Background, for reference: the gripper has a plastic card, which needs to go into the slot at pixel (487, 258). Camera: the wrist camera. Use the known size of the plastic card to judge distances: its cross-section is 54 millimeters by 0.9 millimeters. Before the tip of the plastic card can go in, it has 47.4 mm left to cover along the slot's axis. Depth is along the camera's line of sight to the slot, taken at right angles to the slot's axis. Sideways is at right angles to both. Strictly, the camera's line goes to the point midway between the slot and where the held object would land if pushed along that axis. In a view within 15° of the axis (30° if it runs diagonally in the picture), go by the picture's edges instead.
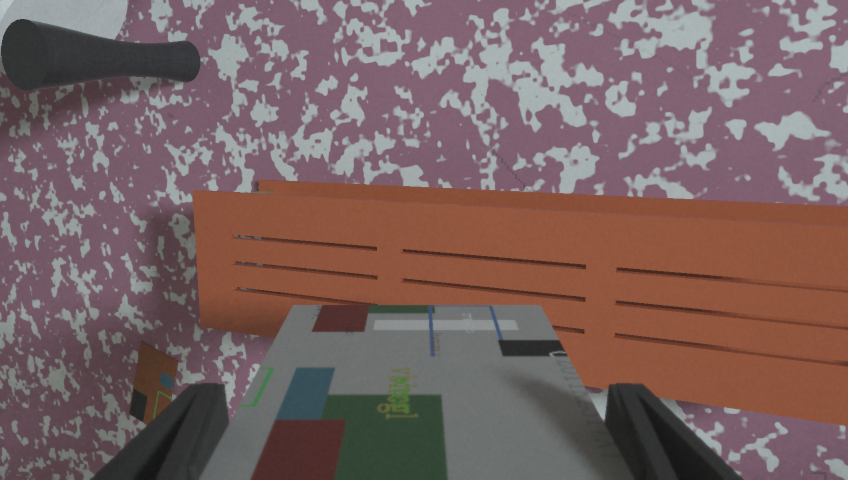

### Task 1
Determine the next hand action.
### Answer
Swing the plastic card's back end 14 deg toward the top of the picture and 23 deg to the far side, pivoting on its tip. Shift the plastic card 2.8 mm toward the top of the picture and 1.5 mm to the far side. Then push it straight in.
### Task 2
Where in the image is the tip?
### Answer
[416, 306]
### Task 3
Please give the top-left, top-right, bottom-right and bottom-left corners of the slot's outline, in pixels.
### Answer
[402, 248], [582, 264], [582, 269], [402, 253]
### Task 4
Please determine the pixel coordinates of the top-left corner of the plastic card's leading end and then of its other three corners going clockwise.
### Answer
[299, 304], [533, 304], [533, 308], [299, 308]
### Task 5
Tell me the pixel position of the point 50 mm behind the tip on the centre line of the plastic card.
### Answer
[416, 394]
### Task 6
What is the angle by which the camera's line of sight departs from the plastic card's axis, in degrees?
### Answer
16 deg
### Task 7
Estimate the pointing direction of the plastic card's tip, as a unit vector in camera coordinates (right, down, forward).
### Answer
[0.00, -0.19, 0.98]
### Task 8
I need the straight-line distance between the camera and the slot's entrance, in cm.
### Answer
22.1 cm
